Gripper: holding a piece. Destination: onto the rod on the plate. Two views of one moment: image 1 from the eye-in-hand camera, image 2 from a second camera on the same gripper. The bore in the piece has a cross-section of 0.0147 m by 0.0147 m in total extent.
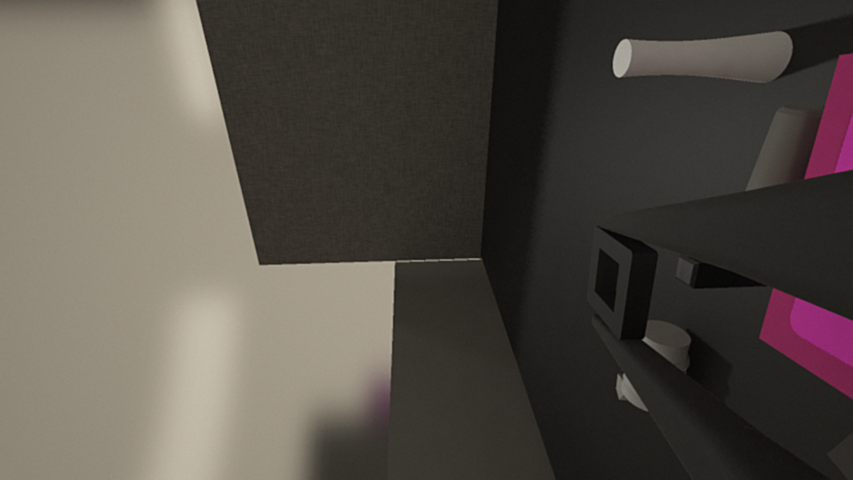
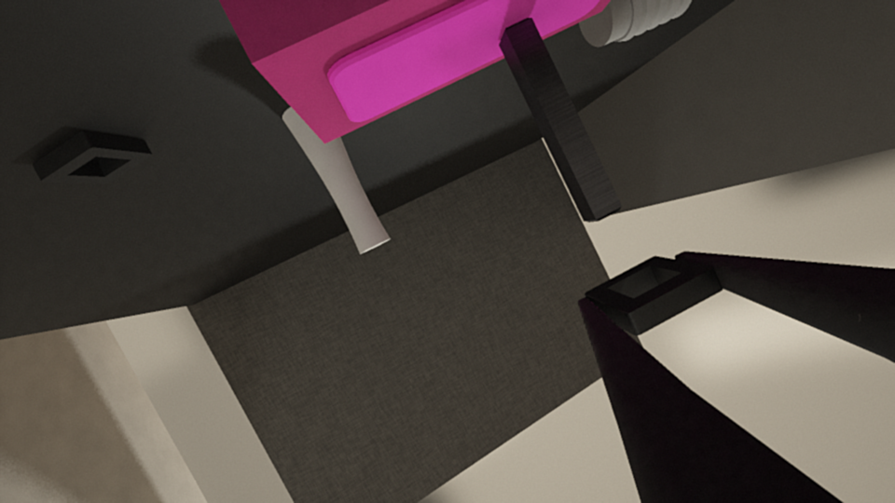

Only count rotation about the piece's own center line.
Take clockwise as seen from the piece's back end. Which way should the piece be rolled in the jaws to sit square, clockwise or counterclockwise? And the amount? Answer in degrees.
8 deg counterclockwise

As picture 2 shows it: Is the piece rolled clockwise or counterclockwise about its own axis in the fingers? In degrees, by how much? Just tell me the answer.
8 deg counterclockwise
